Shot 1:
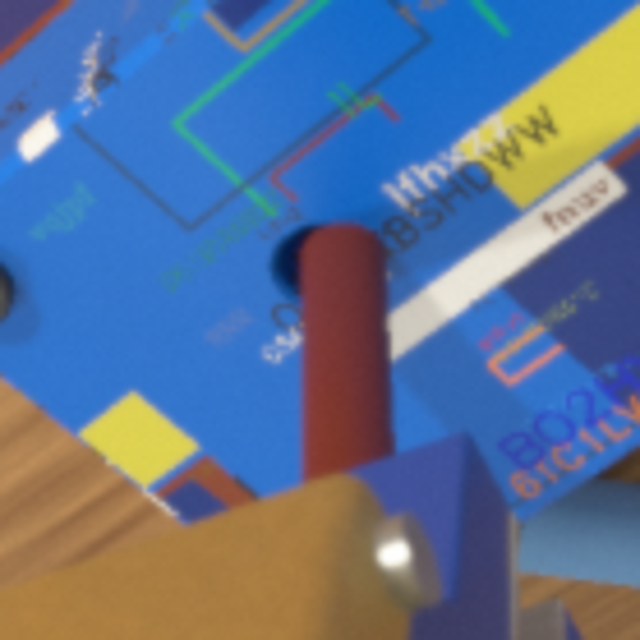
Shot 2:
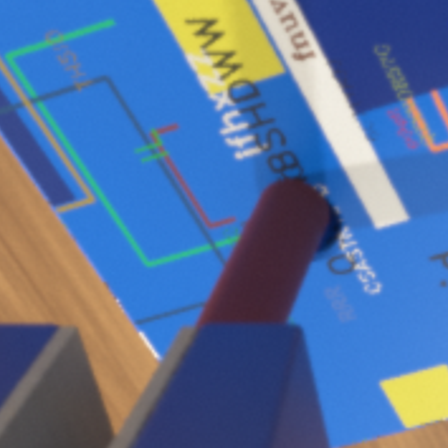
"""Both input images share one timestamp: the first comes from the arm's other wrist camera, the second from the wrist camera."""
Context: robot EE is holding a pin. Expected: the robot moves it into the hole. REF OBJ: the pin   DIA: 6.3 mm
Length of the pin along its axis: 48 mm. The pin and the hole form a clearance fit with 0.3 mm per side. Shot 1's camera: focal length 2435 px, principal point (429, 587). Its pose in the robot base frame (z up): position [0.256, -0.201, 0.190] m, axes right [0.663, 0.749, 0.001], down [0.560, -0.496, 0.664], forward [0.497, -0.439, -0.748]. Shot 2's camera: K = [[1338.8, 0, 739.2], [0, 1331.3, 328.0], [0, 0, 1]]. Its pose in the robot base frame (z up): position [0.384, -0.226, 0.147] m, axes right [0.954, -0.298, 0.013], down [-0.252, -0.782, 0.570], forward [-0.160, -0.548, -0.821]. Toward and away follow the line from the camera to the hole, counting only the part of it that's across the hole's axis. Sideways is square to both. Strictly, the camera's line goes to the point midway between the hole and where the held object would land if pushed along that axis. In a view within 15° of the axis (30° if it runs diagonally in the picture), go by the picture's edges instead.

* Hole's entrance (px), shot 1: (323, 267)
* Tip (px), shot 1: (343, 258)
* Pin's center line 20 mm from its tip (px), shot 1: (348, 432)
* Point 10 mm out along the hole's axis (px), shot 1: (319, 347)
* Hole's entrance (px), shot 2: (302, 225)
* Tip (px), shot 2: (294, 209)
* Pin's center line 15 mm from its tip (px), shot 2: (254, 295)
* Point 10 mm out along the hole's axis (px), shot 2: (273, 283)
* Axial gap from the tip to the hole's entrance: 0 mm
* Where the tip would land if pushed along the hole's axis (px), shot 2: (295, 207)
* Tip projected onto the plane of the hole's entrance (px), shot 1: (344, 255)

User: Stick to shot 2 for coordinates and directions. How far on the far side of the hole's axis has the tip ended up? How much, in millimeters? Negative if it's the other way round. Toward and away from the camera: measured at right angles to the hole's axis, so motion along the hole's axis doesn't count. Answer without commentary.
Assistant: -1

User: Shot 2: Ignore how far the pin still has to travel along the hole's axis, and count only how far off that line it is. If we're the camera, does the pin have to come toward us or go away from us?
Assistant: away from us

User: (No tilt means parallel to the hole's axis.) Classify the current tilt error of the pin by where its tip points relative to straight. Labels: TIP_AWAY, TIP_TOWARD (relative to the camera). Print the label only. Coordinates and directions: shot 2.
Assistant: TIP_AWAY

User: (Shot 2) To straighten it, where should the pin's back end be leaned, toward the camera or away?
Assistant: It should be leaned away from the camera.

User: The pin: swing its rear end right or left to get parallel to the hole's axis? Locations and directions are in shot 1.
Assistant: Left

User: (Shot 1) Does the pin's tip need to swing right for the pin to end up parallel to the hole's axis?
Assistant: Yes
